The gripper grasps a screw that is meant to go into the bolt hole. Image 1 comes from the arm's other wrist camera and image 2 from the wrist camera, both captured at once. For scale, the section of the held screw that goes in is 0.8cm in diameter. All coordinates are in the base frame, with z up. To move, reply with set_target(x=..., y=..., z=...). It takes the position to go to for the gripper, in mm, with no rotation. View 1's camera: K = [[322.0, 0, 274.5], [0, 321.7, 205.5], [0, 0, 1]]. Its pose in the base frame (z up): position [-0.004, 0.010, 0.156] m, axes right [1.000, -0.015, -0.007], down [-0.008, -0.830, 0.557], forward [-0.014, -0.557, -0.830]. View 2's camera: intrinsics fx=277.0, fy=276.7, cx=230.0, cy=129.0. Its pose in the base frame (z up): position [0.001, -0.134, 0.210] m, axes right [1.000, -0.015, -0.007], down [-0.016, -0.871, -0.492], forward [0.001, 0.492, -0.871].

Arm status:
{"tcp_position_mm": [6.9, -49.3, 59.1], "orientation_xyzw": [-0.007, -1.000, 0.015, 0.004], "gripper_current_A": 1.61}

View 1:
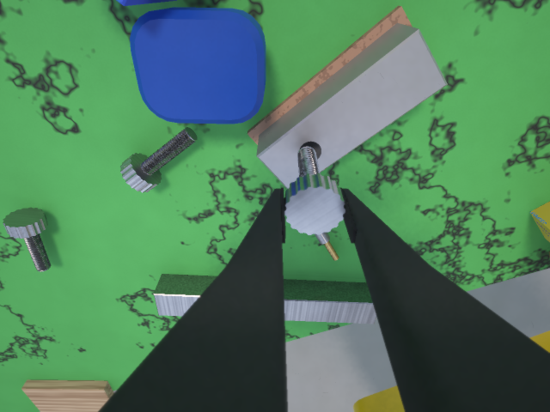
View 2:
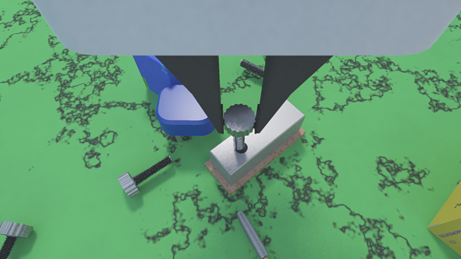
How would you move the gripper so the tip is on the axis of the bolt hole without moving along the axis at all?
set_target(x=8.7, y=-49.6, z=59.1)
